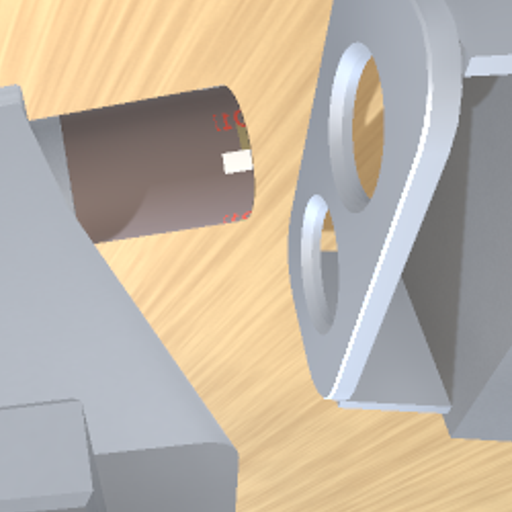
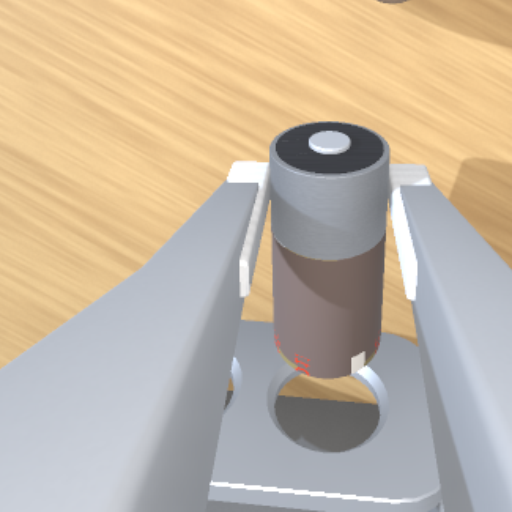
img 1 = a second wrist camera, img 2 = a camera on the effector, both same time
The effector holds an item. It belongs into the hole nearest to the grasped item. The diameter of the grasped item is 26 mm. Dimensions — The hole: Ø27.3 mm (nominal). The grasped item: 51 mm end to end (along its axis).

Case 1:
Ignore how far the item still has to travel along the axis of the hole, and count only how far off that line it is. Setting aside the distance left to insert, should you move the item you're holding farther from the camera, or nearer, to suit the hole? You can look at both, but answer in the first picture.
Farther
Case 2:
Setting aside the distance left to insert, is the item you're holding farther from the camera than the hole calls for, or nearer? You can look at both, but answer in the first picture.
Nearer
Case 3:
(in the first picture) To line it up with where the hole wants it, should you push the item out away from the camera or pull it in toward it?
Push out
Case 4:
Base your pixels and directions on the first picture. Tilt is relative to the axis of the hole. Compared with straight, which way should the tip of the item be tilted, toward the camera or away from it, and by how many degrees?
Toward the camera, 6.3°
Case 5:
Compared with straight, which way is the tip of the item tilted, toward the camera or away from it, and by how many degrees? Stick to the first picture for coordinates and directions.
Away from the camera, 6.3°
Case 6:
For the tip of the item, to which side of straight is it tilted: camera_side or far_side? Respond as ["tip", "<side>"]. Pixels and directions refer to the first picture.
["tip", "far_side"]
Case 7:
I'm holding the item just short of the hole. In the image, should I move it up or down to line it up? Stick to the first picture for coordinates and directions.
up
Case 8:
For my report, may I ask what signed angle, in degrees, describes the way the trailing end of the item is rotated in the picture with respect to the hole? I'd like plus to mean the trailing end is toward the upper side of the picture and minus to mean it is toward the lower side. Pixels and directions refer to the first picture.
-7.9°
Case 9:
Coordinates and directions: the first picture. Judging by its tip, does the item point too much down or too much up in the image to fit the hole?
up
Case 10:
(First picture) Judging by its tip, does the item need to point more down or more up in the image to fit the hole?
down
